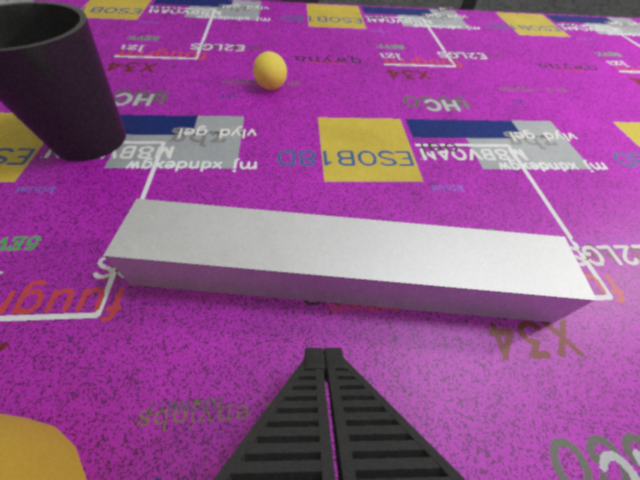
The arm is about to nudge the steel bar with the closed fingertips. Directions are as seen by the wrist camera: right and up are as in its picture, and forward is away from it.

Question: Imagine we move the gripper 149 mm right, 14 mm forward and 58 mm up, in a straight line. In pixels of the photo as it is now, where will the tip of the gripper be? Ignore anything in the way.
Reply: (624, 227)

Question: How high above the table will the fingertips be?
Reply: 55 mm

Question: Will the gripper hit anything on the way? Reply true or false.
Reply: false

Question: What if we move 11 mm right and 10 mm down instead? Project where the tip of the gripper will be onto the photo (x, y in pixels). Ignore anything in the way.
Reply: (346, 376)

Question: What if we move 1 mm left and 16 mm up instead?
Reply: (321, 319)

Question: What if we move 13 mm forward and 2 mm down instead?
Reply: (322, 348)

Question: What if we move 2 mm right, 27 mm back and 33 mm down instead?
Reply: (330, 474)

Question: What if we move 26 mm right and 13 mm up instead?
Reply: (381, 326)

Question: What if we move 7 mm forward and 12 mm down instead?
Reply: (322, 373)

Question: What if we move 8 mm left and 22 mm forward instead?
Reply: (306, 339)
